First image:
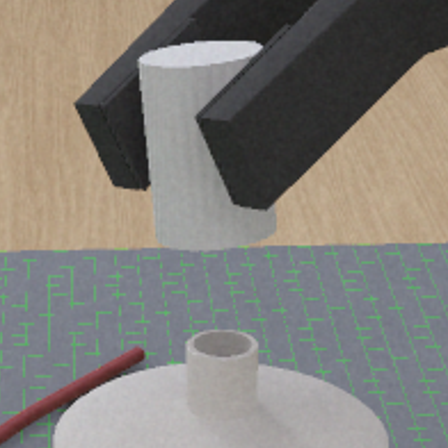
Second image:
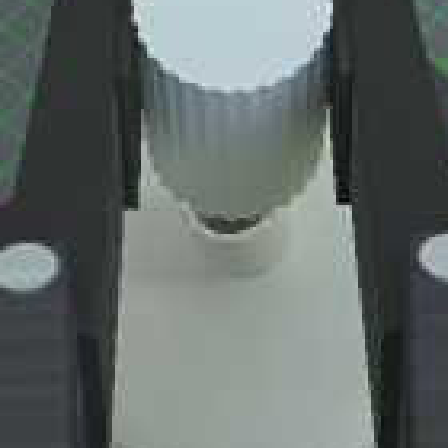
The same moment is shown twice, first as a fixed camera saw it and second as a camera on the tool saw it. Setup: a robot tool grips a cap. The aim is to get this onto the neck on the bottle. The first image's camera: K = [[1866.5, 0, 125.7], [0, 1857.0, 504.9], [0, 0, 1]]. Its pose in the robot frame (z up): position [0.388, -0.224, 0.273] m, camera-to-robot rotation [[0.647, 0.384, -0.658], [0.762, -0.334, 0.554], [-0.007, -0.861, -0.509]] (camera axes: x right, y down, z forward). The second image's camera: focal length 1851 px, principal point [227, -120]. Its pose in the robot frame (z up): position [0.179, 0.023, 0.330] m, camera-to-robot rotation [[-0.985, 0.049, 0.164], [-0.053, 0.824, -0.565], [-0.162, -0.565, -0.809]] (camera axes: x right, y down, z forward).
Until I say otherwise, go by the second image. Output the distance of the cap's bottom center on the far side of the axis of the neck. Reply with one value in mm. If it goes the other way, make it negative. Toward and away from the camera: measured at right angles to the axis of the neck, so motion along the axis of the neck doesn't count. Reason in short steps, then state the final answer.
The second image: bottom at [235, 137], neck at [230, 195]
The first image: bottom at [216, 233], neck at [222, 343]
Let g be the gap along the axis, d the offset away from the second image's camera, and s the offset to the right in the second image
s ≈ 2.4 mm
In the second image it looks 5.0 mm out along the axis: 0.45 g + 0.89 d - 0.01 s = 5.0
In the first image it looks 15.6 mm out along the axis: 0.9 g - 0.39 d + 0.19 s = 15.6
Solving: g = 15.8 mm, d = -2.3 mm
Final answer: -2.3
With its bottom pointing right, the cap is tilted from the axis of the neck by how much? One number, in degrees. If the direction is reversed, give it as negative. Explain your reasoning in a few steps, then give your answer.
Bottom at [235, 137]
20 mm back along its center line: [233, 33]
If it were straight, that would be at [199, 33]
The difference has a component of 32.0 px right
At about 11.51 px/mm, that's 32.0 / 11.51 = 2.8 mm
Its rear end leans asin(2.8 / 20) = 8° that way, so its bottom points left
Final answer: -8
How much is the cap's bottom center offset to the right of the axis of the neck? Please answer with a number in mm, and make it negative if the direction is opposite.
2.4
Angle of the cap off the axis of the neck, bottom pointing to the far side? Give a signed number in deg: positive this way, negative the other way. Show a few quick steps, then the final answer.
Bottom at [235, 137]
20 mm back along its center line: [233, 33]
If it were straight, that would be at [199, 33]
The difference has a component of 10.4 px to the near side
At about 9.83 px/mm, that's 10.4 / 9.83 = 1.1 mm
Its rear end leans asin(1.1 / 20) = 3° that way, so its bottom points to the far side
Final answer: 3
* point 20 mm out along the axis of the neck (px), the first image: [225, 213]
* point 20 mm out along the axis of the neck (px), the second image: [196, 105]
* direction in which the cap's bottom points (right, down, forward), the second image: [0.01, 0.57, 0.82]
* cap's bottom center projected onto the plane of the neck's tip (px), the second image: [260, 207]
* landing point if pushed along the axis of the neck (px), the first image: [214, 334]
